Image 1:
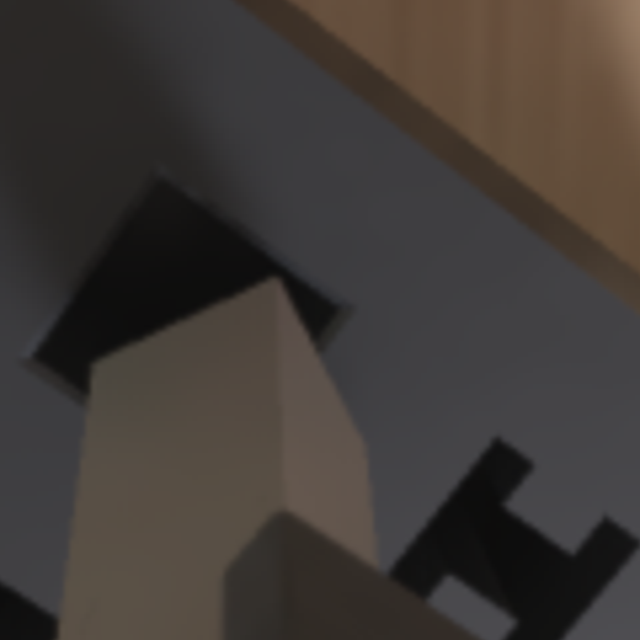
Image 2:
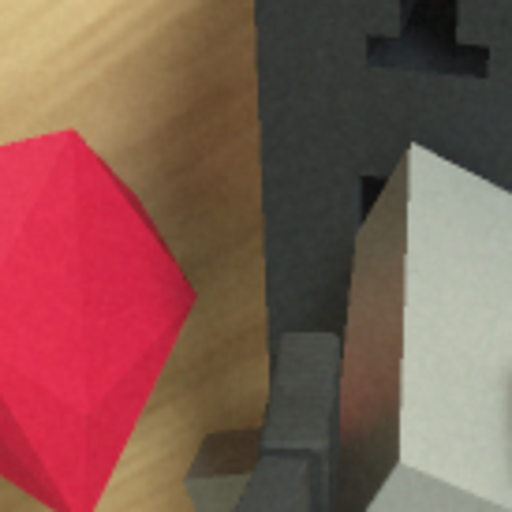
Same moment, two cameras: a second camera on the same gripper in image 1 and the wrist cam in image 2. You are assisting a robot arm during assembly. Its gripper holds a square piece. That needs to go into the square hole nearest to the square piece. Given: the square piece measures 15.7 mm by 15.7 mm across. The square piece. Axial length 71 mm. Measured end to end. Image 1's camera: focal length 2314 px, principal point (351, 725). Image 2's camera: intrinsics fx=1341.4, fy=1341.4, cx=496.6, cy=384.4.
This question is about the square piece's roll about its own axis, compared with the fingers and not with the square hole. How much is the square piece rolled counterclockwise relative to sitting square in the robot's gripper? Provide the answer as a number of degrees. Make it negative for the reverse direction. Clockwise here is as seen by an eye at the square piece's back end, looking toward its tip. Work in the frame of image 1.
-26
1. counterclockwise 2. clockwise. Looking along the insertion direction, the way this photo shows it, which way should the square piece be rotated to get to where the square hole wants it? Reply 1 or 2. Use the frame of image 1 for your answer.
1
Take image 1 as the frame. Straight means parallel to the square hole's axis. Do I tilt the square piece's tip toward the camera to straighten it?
No.
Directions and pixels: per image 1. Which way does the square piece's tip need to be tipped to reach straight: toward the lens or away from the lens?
Away from the lens, by 7°.
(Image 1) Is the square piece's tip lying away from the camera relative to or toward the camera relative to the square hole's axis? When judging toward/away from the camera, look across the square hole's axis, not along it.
away
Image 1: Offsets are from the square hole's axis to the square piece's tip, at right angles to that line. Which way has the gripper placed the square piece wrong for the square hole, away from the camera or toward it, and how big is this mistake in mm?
Away from the camera, 5.5 mm.
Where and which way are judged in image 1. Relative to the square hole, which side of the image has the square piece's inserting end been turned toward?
Right
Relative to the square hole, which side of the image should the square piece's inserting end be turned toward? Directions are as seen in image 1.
Left
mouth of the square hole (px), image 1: (186, 335)
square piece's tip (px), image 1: (231, 405)
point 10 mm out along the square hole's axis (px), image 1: (192, 370)
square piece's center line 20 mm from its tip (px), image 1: (230, 524)
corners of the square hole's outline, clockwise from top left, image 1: (161, 177), (342, 310), (211, 483), (29, 359)
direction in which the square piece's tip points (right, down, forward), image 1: [-0.04, -0.54, 0.84]
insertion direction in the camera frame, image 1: [-0.11, -0.41, 0.90]
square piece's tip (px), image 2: (434, 215)
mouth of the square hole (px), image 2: (420, 243)
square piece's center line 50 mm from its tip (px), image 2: (434, 424)
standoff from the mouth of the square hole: 0.22 cm
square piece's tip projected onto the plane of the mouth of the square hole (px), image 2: (436, 208)
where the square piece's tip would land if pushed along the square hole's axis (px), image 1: (229, 397)
